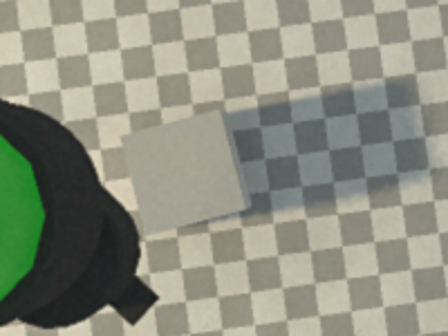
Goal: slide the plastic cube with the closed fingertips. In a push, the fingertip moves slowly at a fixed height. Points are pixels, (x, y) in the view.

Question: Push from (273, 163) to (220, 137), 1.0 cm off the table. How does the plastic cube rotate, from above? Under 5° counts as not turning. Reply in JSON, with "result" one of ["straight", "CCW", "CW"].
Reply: {"result": "CCW"}
